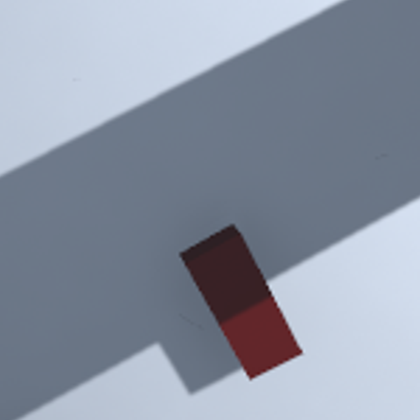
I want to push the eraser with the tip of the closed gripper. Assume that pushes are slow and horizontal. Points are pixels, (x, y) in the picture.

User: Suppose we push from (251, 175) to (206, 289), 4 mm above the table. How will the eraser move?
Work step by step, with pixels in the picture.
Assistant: In the picture, it goes mostly down.
The center of mass is at (241, 304).
The push's line passes left of the center of mass.
Pushing down, left of the center of mass, turns it counterclockwise.
Answer: It slides, and turns counterclockwise by about 25° (seen from above).
